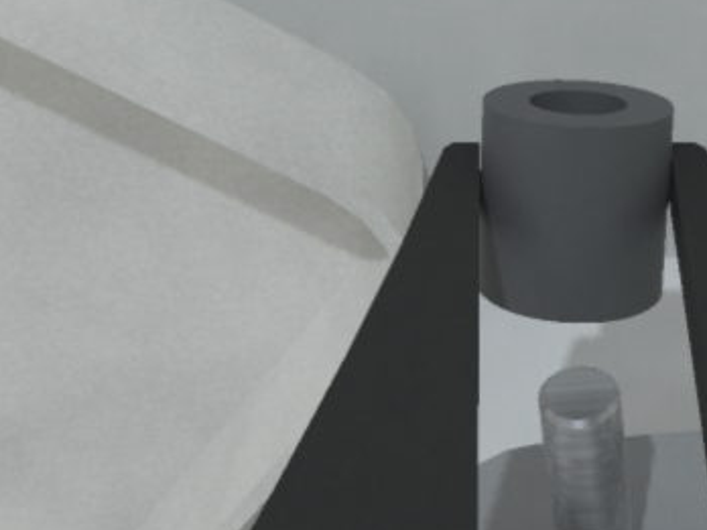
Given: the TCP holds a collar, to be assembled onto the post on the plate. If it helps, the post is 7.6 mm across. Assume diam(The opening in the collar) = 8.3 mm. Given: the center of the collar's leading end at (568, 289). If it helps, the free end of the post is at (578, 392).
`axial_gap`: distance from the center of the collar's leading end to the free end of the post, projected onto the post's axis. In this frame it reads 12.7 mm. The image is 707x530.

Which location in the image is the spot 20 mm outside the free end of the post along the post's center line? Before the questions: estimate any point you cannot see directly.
(561, 226)
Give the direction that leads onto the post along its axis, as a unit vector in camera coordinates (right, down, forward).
[0.11, 0.80, 0.59]
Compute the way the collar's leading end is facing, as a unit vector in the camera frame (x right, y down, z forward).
[-0.04, 0.97, 0.24]
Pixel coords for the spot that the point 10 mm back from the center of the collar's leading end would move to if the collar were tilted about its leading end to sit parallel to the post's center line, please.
(559, 200)
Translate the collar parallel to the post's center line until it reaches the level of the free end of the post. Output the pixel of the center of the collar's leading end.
(579, 391)
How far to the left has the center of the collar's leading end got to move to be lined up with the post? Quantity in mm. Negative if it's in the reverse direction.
0.1
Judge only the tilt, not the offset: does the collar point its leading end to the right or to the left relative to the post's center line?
left
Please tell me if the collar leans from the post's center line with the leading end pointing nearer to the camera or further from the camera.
nearer
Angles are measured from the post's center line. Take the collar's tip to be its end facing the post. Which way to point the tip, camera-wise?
Away from the camera.
